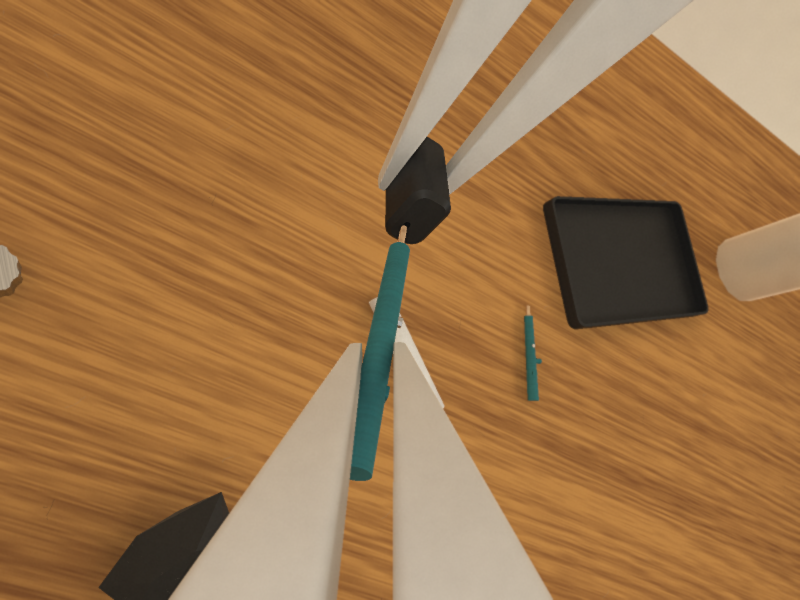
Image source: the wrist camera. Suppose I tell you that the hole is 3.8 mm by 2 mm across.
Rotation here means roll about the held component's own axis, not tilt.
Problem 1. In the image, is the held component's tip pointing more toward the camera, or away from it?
away

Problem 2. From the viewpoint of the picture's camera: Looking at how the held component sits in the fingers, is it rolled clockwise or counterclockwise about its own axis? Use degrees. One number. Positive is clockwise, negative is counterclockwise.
14.9

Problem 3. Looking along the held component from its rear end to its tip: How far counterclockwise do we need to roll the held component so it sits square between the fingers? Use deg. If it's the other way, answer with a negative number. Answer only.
14.9
